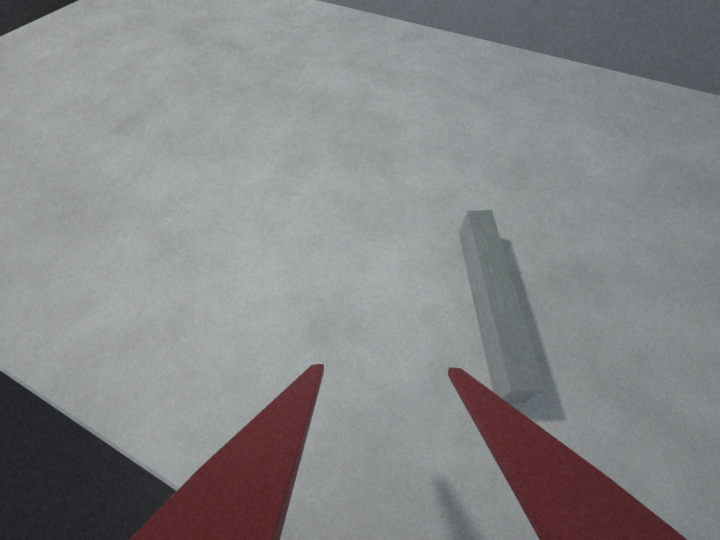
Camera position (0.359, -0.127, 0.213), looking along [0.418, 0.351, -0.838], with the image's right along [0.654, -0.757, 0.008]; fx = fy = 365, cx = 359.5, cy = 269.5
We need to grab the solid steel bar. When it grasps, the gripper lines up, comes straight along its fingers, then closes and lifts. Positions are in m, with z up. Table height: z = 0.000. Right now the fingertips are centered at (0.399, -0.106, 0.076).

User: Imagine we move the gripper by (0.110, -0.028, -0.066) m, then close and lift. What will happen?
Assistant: A finger hits the solid steel bar on the way in.

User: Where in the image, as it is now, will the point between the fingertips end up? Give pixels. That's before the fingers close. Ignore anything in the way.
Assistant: (522, 302)

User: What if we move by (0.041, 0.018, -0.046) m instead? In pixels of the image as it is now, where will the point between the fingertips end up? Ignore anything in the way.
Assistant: (401, 320)

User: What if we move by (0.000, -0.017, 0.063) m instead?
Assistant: (466, 327)

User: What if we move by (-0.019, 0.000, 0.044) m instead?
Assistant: (351, 371)

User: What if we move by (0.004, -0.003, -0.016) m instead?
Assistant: (395, 379)

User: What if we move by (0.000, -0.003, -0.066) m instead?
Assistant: (381, 413)

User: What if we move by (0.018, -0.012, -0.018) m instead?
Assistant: (431, 369)
